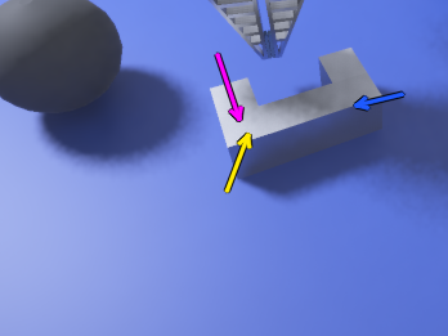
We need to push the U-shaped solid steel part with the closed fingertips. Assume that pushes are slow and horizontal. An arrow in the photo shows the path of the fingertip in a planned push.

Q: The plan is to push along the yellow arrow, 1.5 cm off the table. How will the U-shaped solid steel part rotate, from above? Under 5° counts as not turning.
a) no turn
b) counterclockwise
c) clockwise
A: c
